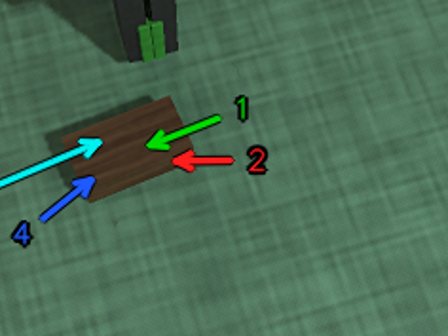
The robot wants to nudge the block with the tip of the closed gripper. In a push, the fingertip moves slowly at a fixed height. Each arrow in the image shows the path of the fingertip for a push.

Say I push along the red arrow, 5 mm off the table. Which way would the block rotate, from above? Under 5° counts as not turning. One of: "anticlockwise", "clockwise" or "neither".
neither
